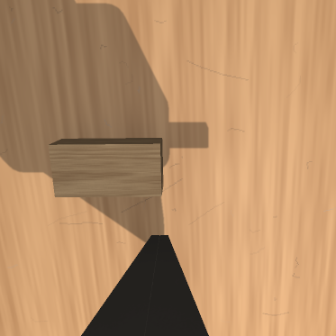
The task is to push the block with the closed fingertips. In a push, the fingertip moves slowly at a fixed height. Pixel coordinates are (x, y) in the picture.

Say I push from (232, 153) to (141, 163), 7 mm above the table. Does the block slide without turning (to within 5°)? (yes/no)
yes
